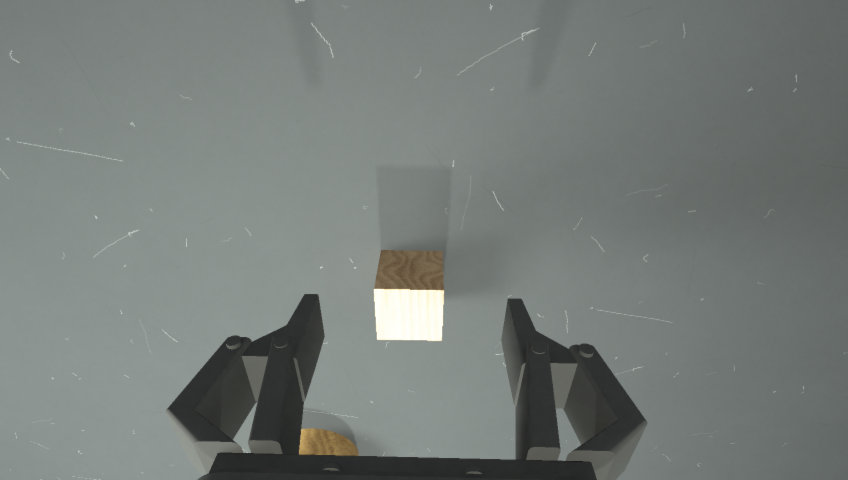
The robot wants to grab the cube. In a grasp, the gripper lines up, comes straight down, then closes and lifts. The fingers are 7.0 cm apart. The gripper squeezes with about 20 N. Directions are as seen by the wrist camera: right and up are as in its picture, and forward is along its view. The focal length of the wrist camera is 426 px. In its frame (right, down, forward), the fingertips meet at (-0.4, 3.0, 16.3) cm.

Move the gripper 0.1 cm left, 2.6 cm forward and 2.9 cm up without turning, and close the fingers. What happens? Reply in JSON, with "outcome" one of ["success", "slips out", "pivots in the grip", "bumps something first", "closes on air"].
{"outcome": "closes on air"}

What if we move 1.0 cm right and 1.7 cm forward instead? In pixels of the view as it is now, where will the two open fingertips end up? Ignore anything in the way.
(354, 309) and (519, 312)

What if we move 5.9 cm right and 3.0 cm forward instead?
(466, 304) and (621, 308)

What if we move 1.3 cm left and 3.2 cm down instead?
(287, 399) and (469, 403)

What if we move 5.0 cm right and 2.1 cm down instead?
(452, 371) and (634, 376)

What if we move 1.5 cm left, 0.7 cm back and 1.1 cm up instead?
(275, 289) and (466, 293)

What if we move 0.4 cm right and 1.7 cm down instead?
(332, 360) and (515, 364)

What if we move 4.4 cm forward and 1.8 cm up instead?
(343, 262) and (487, 265)

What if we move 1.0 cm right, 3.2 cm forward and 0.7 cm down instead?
(360, 319) and (512, 323)
